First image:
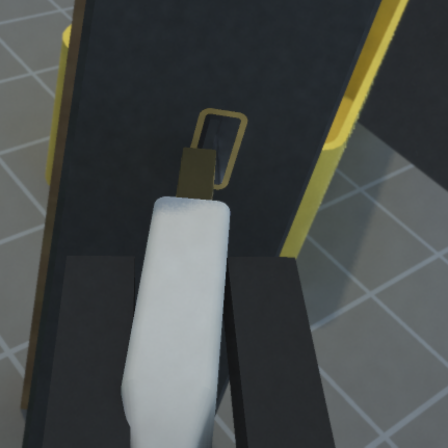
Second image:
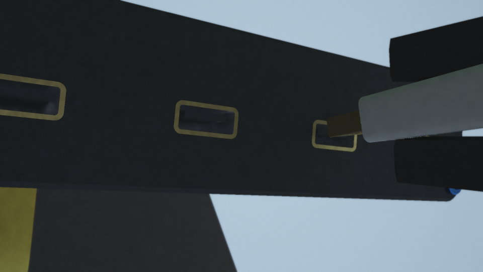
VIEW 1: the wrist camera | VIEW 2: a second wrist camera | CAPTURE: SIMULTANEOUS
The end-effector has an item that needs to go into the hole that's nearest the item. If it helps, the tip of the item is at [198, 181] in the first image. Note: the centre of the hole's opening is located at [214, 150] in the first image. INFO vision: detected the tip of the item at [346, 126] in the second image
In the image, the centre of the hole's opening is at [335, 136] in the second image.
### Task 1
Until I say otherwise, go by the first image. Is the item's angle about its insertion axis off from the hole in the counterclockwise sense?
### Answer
Yes.
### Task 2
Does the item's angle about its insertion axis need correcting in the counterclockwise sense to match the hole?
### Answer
No.
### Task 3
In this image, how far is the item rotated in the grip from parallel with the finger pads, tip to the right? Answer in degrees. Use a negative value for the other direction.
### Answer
7
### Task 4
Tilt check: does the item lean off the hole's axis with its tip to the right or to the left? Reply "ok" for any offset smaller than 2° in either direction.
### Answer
Right
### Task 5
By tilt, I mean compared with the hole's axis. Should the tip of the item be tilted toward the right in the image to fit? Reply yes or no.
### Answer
no
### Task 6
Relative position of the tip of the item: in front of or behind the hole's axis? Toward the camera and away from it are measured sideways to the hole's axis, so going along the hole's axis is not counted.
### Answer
Behind
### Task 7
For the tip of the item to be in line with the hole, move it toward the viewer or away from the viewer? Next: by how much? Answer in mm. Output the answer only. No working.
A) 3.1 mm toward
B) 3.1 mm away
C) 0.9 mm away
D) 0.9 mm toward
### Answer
D
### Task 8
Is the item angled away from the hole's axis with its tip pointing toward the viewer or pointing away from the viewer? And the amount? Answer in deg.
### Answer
Away, 1°
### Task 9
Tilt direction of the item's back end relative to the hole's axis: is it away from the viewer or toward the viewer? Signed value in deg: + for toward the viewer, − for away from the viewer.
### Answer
1
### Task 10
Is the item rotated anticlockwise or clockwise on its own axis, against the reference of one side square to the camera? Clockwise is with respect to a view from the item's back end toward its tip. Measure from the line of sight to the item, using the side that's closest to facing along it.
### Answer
Anticlockwise
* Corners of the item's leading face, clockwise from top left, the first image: [183, 145], [216, 148], [211, 214], [180, 211]
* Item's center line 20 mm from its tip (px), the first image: [184, 288]
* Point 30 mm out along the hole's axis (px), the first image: [224, 313]
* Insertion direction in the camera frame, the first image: [0.02, -0.64, 0.77]
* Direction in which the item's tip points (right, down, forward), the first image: [0.12, -0.63, 0.77]
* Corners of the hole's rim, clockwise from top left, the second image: [316, 123], [354, 128], [353, 148], [314, 144]
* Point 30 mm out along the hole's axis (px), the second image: [444, 134]
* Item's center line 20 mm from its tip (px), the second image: [418, 111]
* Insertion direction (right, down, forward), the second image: [-0.47, 0.01, 0.88]
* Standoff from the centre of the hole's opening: 5.5 mm
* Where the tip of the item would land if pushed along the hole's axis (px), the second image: [331, 126]
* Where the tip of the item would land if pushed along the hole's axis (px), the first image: [197, 156]
